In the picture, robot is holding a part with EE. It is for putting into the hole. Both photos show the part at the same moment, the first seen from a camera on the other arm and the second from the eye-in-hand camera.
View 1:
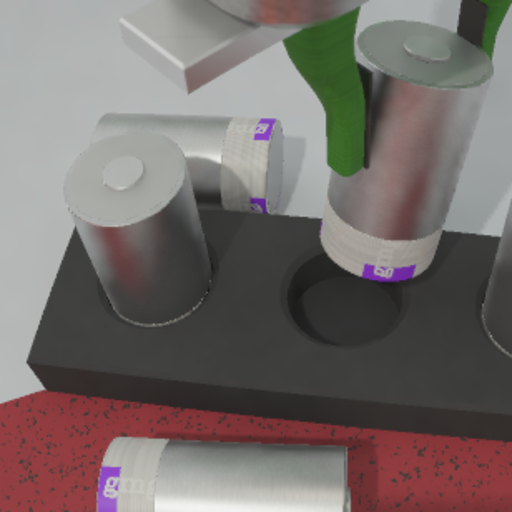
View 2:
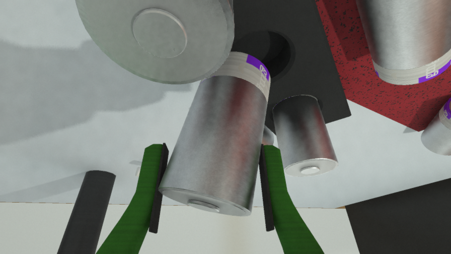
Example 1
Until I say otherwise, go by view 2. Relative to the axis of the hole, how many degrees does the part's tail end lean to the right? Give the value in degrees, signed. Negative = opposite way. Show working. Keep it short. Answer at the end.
Tip at (237, 79)
50 mm back along its center line: (211, 174)
If it were straight, that would be at (243, 176)
The difference has a component of 31.1 px to the left
At about 2.64 px/mm, that's 31.1 / 2.64 = 11.8 mm
Its tail end leans asin(11.8 / 50) = 14° that way, so its tip points to the right
Answer: -14
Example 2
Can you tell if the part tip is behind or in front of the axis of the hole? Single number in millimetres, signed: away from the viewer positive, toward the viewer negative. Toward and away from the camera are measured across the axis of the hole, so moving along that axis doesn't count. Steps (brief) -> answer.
View 2: tip at (237, 79), hole at (259, 62)
View 1: tip at (377, 240), hole at (345, 291)
Let g be the gap along the axis, d the offset away from view 2's camera, and s the offset to the right in view 2
s ≈ -12.2 mm
In view 2 it looks 5.6 mm out along the axis: 0.66 g + 0.75 d + 0.06 s = 5.6
In view 1 it looks 9.3 mm across the axis (right is positive): -0.84 d - 0.54 s = 9.3
Solving: g = 13.3 mm, d = -3.2 mm
Answer: -3.2
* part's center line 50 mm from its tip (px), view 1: (416, 90)
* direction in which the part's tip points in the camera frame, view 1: [-0.22, 0.64, 0.74]
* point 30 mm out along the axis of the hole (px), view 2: (266, 106)
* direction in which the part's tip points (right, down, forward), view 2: [0.22, -0.84, 0.50]
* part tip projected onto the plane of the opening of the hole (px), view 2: (236, 61)
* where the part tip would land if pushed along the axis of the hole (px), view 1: (376, 267)
